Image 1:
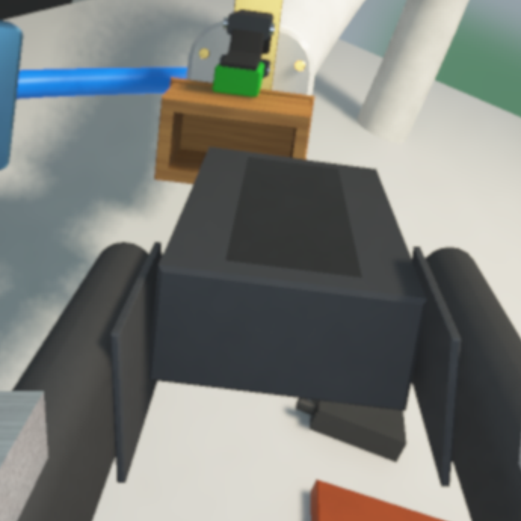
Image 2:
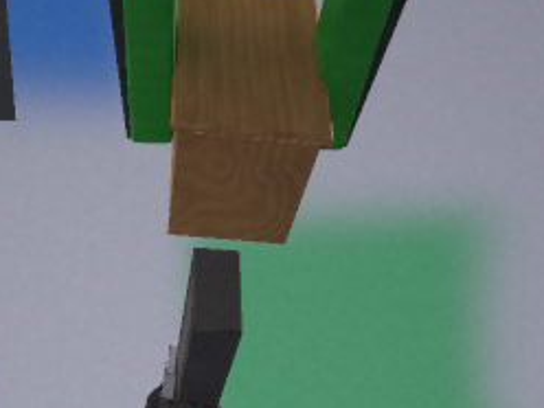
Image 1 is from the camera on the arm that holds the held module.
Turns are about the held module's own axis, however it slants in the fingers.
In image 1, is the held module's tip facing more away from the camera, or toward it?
Away

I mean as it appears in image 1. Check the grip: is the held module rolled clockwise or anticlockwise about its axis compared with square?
Clockwise

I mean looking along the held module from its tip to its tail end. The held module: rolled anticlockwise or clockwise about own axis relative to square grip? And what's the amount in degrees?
6.8 degrees anticlockwise

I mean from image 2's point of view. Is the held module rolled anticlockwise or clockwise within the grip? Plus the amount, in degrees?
6.8 degrees anticlockwise
